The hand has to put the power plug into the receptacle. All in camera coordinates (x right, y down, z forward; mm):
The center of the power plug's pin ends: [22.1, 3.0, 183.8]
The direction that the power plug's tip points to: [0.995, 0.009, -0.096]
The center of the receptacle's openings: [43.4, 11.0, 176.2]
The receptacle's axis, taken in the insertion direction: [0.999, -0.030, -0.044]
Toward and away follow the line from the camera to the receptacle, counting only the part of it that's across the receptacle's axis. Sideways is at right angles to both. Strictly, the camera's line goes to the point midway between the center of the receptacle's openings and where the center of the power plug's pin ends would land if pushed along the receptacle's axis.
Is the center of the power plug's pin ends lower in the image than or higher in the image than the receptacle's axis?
Higher
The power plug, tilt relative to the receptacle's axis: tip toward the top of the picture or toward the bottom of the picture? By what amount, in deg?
Down, 2°
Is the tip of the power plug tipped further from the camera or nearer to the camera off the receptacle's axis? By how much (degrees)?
Nearer, 3°
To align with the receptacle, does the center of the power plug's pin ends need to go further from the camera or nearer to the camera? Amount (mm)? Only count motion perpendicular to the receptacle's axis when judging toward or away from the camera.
Nearer, 6.3 mm
